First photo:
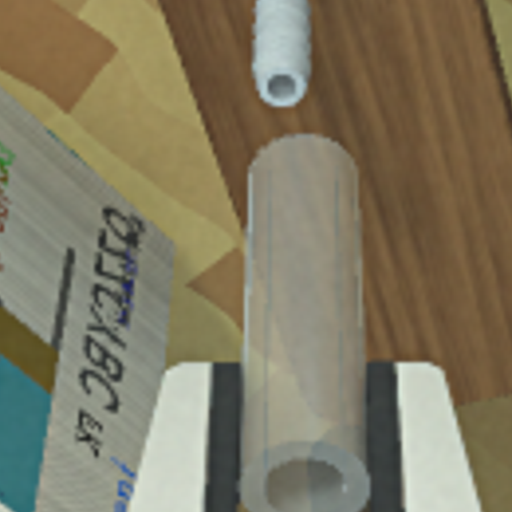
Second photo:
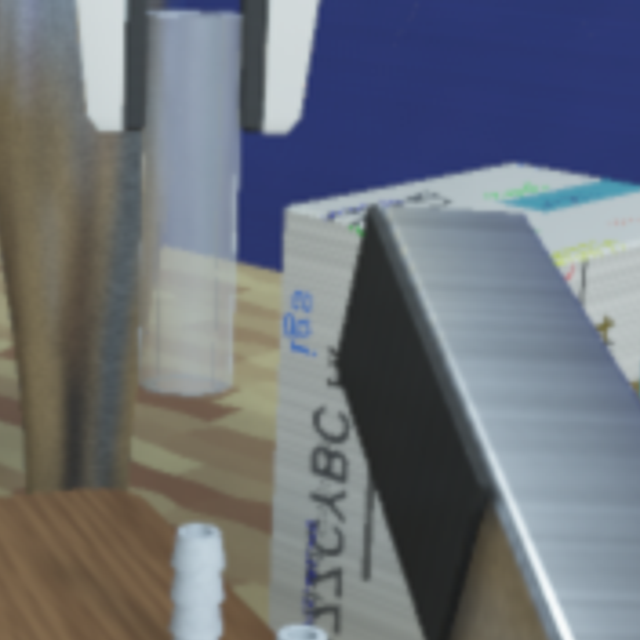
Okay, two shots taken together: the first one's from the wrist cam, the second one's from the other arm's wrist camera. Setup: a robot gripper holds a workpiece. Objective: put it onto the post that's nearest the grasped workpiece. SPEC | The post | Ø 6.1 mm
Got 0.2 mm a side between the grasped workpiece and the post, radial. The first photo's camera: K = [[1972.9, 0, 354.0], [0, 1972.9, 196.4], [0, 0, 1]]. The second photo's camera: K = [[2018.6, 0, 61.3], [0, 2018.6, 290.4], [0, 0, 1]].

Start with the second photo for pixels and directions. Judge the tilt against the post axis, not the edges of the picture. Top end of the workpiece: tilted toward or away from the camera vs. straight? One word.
away

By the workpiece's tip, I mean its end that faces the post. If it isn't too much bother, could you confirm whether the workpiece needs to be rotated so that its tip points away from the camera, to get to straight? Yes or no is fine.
Yes

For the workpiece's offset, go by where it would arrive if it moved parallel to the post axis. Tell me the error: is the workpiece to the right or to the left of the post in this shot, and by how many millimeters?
To the left, 2.1 millimeters

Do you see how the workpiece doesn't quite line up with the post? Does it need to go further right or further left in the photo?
It needs to go further right.
